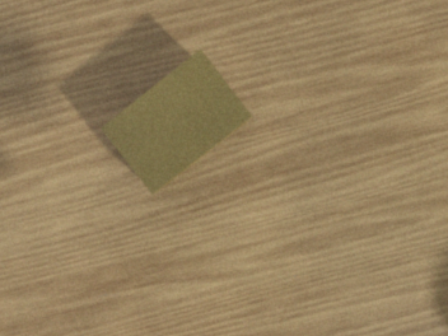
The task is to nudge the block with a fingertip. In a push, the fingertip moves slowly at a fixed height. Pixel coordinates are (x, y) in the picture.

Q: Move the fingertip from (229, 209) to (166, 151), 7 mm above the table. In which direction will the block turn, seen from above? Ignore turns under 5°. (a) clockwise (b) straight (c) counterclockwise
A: a
